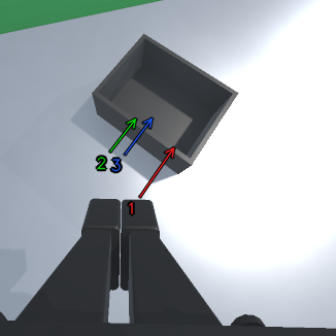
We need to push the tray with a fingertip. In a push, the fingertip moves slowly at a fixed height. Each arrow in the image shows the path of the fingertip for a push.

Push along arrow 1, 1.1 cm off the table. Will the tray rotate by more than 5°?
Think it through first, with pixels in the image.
The push goes from (140, 196) to (173, 148).
In the image, it goes mostly up.
The center of mass is at (160, 106). Projected to the push's height, it's at (158, 110).
The push's line passes right of the center of mass.
Pushing up, right of the center of mass, turns it counterclockwise.
Answer: Yes.
